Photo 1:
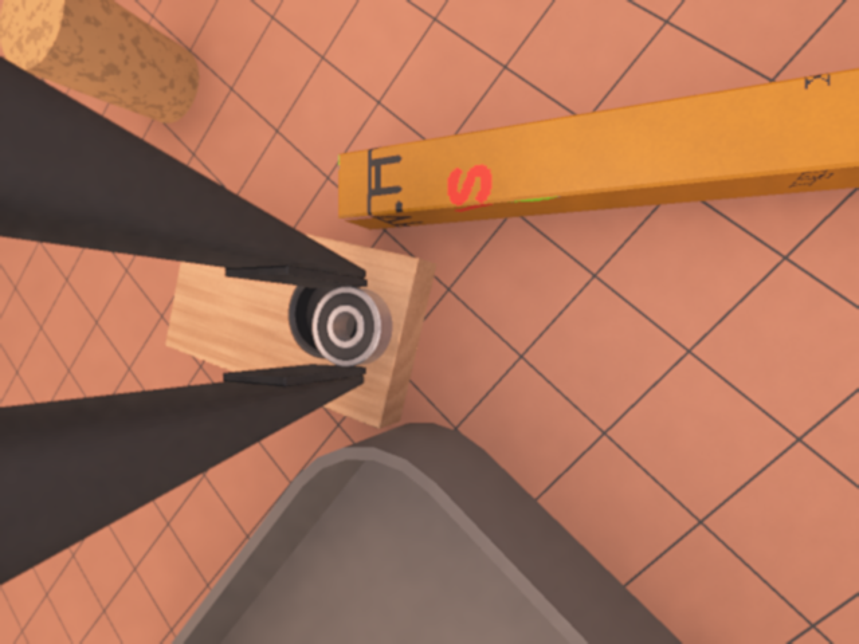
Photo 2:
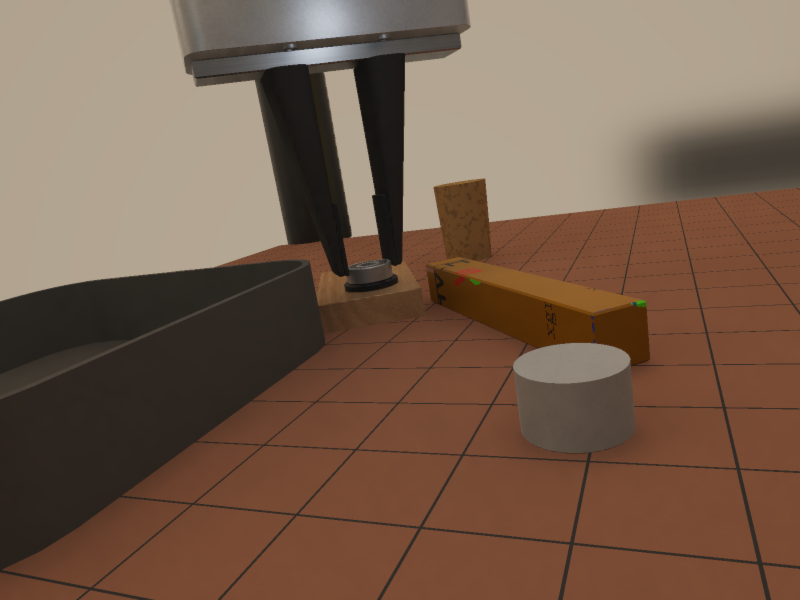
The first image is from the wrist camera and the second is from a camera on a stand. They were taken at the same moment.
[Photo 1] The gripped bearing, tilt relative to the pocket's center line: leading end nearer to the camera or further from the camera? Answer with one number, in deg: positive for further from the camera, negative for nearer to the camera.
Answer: 0
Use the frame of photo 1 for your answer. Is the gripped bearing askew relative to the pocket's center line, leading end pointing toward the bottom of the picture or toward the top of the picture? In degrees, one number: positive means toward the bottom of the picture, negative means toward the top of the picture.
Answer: 0
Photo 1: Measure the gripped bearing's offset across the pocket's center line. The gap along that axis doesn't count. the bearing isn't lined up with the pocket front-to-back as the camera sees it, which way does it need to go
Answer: back, away from the camera
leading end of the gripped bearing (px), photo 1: (358, 326)
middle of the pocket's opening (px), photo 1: (322, 313)
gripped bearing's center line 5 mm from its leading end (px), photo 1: (346, 326)
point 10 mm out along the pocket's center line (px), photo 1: (297, 312)
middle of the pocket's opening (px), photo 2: (370, 279)
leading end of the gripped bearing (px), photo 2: (370, 278)
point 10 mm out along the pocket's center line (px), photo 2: (366, 256)
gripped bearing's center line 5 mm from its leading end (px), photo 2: (368, 266)
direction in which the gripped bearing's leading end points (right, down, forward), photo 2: [0.16, 0.96, 0.22]
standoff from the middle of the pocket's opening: 3 mm
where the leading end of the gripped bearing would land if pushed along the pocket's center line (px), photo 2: (371, 285)
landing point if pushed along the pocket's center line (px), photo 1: (364, 326)
